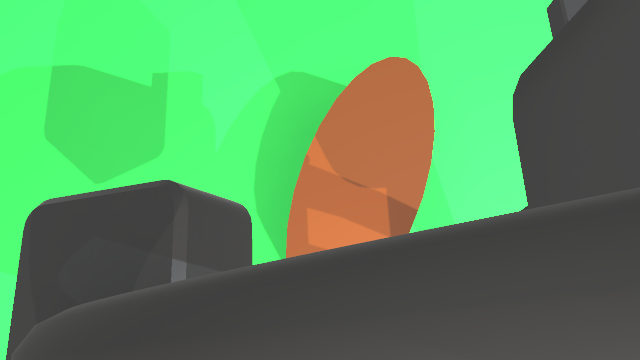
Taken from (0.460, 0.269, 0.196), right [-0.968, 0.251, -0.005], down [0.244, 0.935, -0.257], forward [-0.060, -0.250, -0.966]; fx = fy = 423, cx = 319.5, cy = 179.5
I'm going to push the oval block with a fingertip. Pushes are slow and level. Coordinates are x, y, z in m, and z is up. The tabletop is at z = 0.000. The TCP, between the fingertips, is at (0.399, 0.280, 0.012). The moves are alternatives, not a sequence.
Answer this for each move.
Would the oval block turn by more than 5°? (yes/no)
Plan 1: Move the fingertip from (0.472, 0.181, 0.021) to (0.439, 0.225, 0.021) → no
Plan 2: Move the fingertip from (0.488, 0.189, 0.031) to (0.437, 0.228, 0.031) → no
